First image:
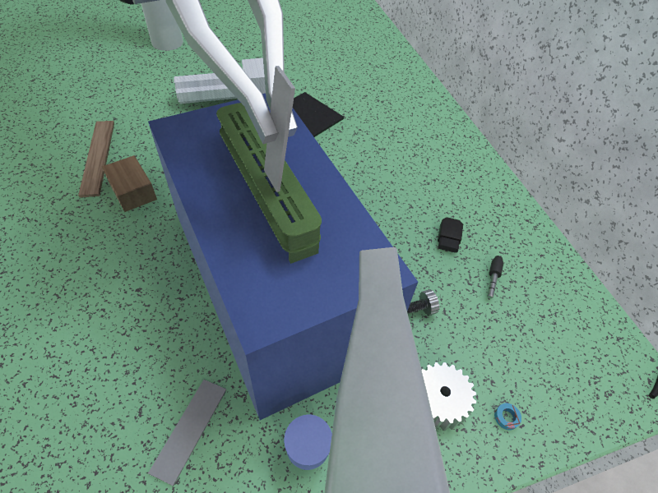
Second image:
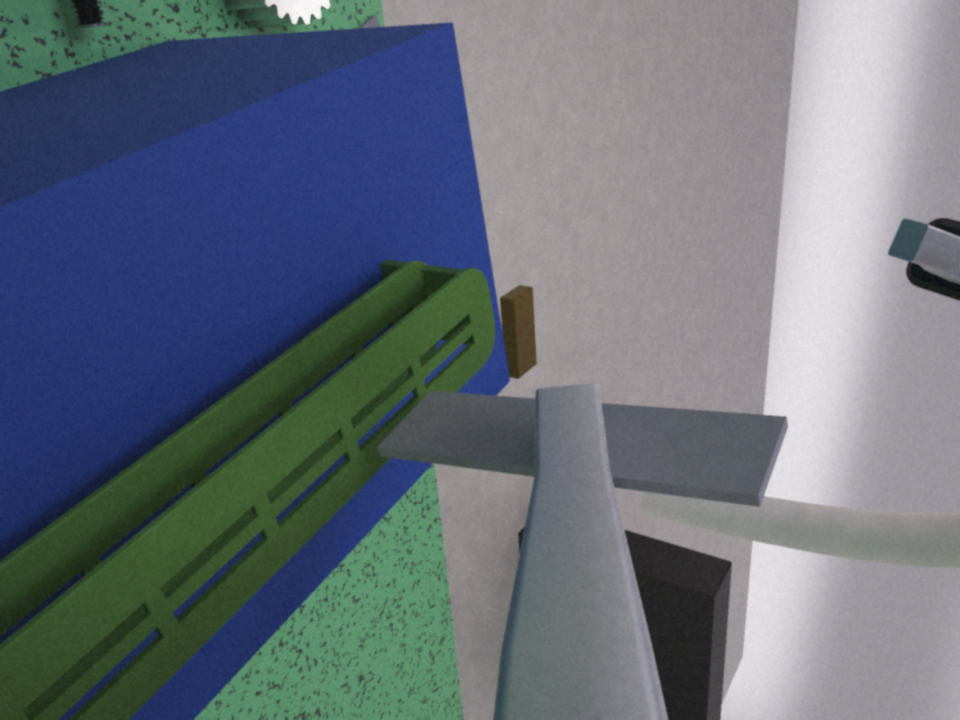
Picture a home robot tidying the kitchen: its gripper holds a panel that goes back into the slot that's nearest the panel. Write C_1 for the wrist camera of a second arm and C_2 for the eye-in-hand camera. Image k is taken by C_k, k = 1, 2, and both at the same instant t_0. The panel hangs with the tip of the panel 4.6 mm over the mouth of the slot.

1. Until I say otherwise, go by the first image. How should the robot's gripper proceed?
Swing the panel's tail end 8° left, pivoting on its tip. Then slide it straight in.
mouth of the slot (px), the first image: [272, 185]
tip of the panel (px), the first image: [271, 180]
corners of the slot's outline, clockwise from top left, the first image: [264, 175], [267, 174], [280, 195], [276, 196]
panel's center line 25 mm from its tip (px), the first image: [275, 153]
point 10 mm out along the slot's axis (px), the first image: [271, 175]
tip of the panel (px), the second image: [405, 422]
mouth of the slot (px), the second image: [389, 418]
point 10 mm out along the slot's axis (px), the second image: [424, 427]
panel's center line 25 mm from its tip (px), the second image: [499, 431]
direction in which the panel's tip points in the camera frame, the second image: [-0.84, -0.04, 0.55]
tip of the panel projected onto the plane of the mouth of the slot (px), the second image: [389, 418]
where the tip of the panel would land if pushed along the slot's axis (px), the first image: [272, 185]
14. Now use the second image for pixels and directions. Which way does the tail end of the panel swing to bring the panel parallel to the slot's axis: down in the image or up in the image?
down
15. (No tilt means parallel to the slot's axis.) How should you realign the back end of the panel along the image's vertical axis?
Tilt it down
